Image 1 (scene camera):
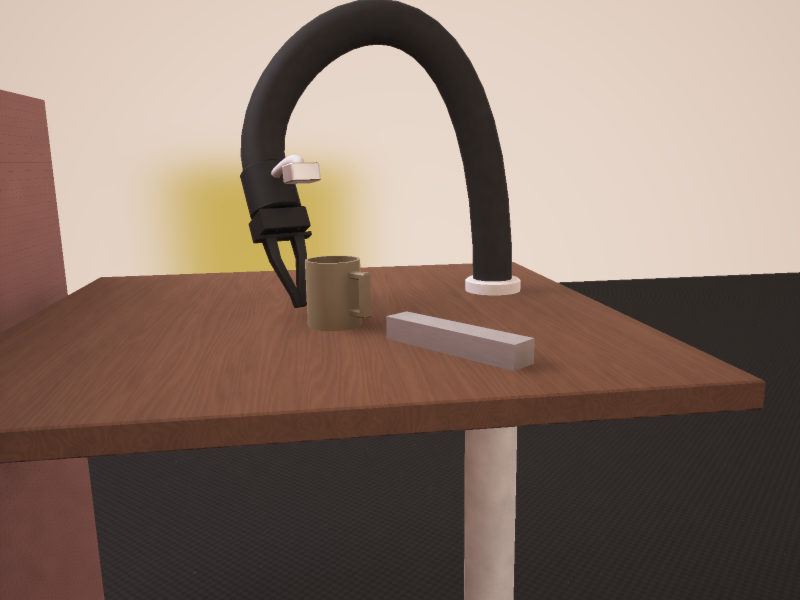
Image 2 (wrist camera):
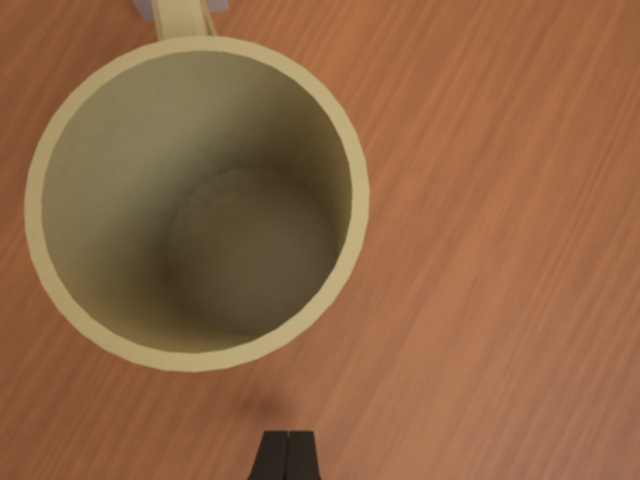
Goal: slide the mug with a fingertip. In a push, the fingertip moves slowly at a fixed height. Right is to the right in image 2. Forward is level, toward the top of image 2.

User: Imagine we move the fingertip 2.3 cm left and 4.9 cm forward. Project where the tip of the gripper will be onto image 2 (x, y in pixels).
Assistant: (225, 297)

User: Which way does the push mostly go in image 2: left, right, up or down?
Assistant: up

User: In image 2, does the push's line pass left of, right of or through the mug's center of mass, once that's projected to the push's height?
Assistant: Left of it

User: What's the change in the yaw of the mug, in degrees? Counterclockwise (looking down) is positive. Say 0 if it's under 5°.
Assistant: -10
